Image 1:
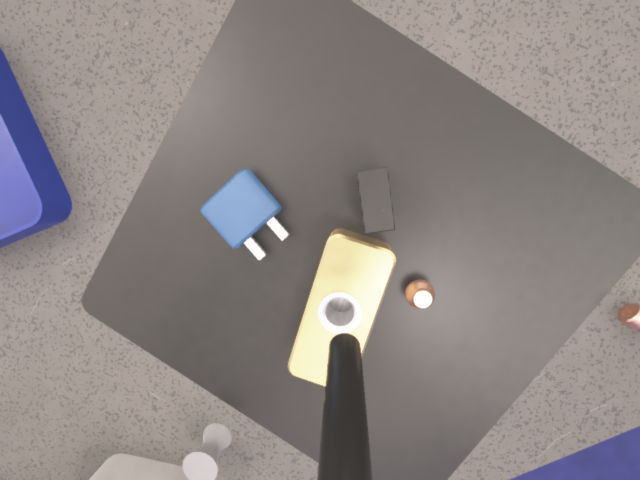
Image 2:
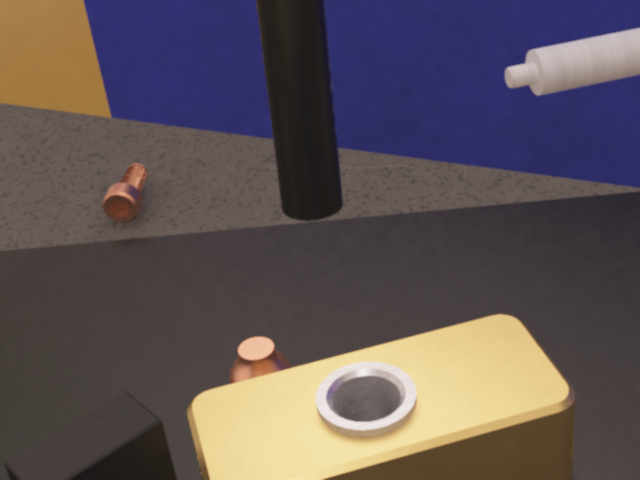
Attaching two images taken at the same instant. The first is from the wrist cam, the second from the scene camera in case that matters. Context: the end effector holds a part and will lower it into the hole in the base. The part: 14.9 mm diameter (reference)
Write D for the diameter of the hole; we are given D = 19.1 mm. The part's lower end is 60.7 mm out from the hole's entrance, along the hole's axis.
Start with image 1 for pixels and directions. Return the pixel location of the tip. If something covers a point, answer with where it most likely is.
(344, 347)

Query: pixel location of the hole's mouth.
(339, 313)

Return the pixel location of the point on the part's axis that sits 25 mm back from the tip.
(344, 378)

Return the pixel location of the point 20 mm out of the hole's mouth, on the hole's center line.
(338, 325)

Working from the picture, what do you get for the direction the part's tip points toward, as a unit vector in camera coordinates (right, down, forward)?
[0.07, -0.20, 0.98]

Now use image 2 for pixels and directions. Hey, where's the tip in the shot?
(312, 205)

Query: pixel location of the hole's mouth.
(365, 394)

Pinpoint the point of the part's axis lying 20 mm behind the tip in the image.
(304, 130)

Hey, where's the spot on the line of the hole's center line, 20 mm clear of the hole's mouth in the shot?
(359, 337)

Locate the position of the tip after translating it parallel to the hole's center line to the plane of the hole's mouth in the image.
(336, 394)

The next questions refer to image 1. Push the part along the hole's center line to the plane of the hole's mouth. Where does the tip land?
(347, 304)

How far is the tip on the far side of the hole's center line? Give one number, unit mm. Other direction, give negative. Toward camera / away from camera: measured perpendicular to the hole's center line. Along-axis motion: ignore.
-6.5

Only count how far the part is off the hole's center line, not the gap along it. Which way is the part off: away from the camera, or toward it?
toward

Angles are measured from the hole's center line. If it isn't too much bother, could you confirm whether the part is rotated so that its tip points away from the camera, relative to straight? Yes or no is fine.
No

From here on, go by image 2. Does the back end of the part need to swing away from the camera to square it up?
No

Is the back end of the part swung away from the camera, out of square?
Yes
